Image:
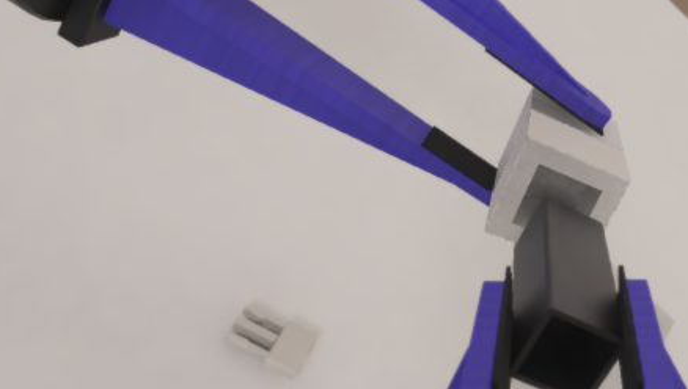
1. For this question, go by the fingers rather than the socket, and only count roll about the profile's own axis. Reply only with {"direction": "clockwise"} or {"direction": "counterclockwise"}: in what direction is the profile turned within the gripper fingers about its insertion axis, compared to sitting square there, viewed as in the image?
{"direction": "clockwise"}
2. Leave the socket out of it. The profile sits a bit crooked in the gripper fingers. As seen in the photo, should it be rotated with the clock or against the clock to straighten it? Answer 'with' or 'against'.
against
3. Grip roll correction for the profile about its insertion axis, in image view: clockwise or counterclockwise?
counterclockwise
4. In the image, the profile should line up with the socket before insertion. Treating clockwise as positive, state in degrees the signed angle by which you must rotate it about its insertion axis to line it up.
-4°
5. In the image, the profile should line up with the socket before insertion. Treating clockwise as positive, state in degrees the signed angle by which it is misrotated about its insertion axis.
+4°
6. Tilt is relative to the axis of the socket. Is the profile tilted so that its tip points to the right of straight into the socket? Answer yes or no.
no
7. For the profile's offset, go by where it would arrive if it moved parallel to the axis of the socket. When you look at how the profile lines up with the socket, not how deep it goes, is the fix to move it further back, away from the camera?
No
